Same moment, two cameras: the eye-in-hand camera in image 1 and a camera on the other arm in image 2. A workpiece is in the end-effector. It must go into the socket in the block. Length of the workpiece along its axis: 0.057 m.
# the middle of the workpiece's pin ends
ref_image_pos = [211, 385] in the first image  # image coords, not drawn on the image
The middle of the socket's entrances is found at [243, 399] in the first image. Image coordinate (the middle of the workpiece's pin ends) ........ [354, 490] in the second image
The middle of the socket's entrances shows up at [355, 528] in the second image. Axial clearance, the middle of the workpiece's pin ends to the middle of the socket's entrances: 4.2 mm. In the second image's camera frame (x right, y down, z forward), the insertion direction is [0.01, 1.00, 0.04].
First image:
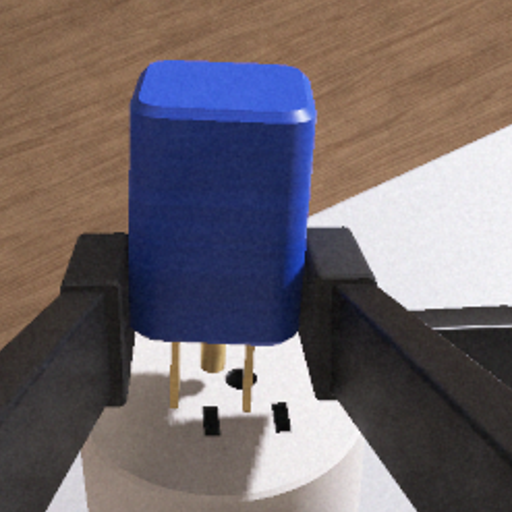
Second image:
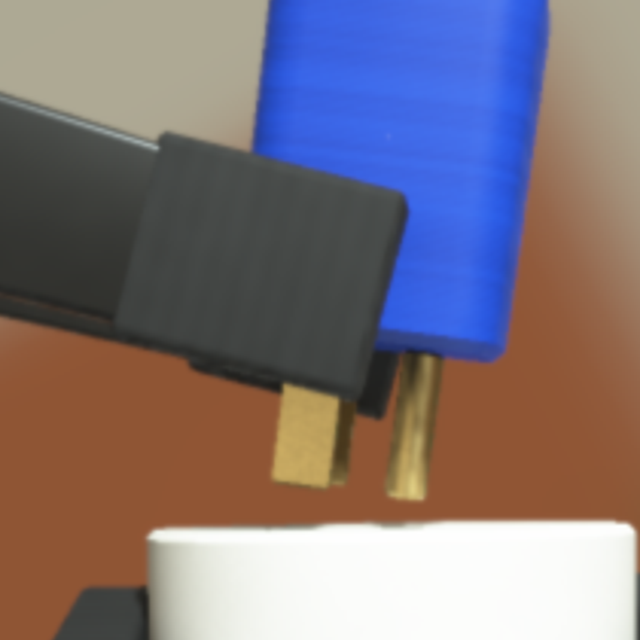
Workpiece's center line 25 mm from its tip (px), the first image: [216, 262]
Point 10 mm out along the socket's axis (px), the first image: [243, 358]
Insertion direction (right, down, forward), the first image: [0.02, 0.84, 0.54]
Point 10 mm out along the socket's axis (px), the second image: [354, 438]
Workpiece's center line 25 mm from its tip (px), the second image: [382, 271]
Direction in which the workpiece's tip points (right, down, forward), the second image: [-0.13, 0.99, 0.11]
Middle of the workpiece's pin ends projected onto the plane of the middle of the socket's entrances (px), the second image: [354, 527]
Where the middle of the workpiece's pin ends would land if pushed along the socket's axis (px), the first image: [211, 402]

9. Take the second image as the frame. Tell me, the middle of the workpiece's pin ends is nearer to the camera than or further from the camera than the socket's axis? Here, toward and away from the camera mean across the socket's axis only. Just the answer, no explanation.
Further

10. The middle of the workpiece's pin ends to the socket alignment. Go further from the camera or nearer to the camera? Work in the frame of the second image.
Nearer

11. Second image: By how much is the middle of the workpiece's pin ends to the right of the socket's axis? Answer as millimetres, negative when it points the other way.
0

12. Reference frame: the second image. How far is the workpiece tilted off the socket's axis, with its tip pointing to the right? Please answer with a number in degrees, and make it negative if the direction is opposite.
-8.2

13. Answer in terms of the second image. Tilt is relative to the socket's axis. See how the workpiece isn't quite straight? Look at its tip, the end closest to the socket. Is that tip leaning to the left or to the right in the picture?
Left

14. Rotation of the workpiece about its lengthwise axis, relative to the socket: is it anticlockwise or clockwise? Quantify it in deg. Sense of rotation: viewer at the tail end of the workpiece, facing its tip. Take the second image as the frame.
5.3° clockwise

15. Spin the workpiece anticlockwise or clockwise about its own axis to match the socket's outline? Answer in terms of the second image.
Anticlockwise

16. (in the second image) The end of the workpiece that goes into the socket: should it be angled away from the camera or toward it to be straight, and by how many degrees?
Toward the camera, 3.9°

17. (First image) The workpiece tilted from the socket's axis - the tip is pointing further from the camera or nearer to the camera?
Nearer

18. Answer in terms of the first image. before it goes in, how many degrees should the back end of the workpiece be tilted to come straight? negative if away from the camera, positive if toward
+8.6°
